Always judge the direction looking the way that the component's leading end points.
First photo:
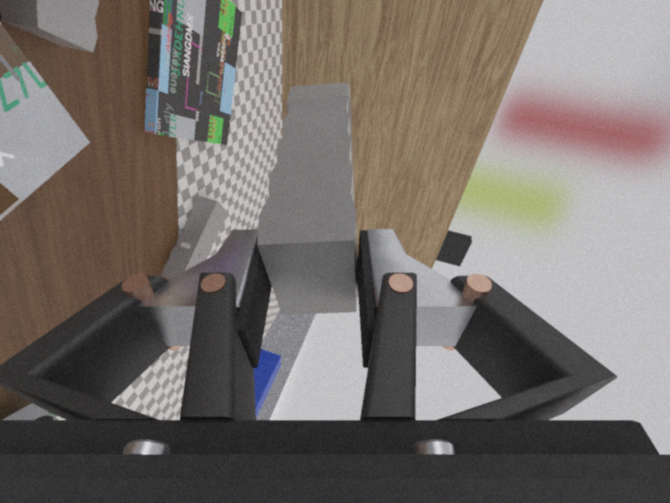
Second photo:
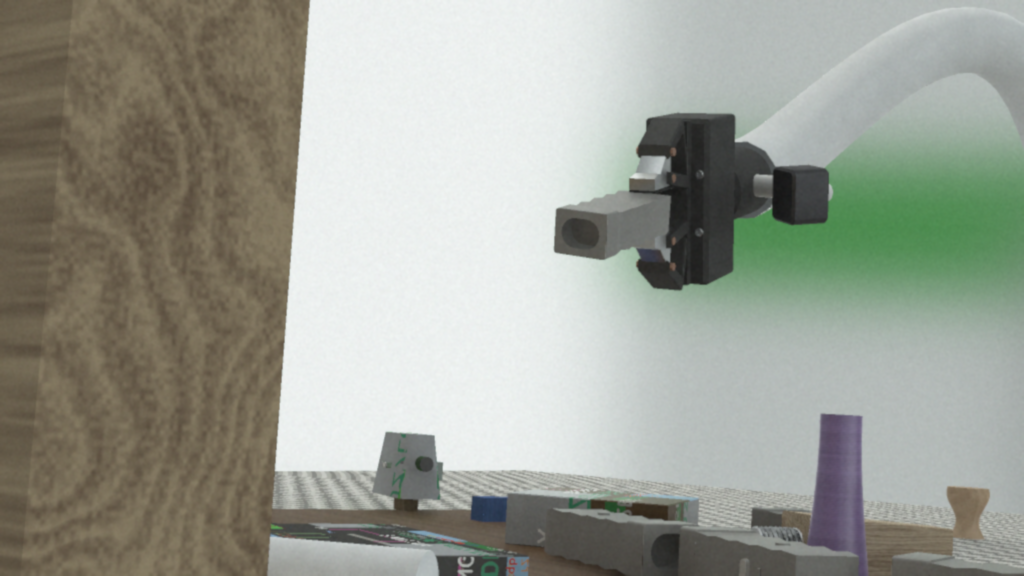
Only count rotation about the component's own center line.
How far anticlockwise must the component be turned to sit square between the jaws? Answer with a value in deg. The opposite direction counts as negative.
-4
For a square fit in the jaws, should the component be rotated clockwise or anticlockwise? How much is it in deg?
clockwise, 4°
